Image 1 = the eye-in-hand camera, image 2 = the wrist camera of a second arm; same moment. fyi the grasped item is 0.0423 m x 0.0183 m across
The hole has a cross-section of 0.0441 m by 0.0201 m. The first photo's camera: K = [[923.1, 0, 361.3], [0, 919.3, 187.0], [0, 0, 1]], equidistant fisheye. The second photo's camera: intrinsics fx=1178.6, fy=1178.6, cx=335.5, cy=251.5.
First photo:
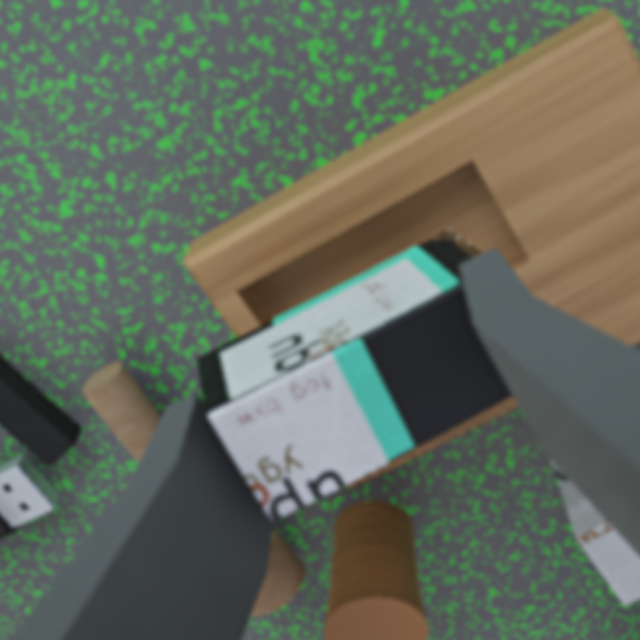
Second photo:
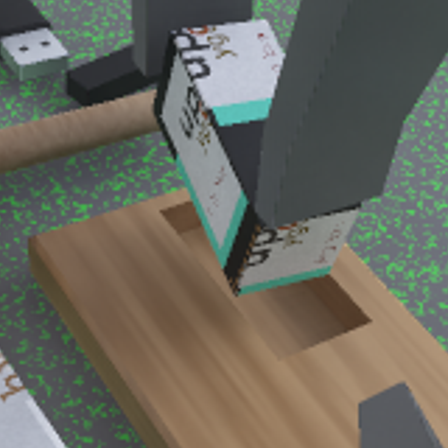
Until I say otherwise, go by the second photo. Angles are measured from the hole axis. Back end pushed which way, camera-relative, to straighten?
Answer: Away from the camera.

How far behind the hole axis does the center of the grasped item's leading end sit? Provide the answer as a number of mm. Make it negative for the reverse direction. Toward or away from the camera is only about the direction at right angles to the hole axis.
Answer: 5

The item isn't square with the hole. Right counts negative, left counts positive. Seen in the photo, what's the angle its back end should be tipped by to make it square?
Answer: 9.2°

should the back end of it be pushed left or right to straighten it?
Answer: left

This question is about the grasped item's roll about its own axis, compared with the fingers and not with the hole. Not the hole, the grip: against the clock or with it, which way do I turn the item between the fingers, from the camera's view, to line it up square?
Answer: against

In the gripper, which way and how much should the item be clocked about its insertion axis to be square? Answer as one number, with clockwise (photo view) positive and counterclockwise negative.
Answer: -4.7°

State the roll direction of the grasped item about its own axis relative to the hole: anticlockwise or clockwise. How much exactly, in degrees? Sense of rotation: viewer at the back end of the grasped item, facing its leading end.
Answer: Clockwise, 6.9 deg

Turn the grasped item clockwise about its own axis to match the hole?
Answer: No
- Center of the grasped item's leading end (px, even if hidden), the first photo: [348, 343]
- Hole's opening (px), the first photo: [382, 276]
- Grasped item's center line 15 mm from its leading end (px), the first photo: [371, 379]
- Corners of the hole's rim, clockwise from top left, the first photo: [235, 291], [472, 159], [530, 260], [301, 381]
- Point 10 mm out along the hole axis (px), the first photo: [384, 303]
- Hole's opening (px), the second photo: [262, 264]
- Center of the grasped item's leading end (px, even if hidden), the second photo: [237, 191]
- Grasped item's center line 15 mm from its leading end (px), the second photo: [255, 140]
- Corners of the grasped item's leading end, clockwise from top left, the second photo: [154, 112], [239, 99], [324, 274], [235, 295]
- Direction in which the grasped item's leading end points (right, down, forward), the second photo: [-0.27, 0.55, 0.79]
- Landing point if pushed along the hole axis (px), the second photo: [233, 243]
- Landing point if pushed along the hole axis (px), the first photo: [349, 306]
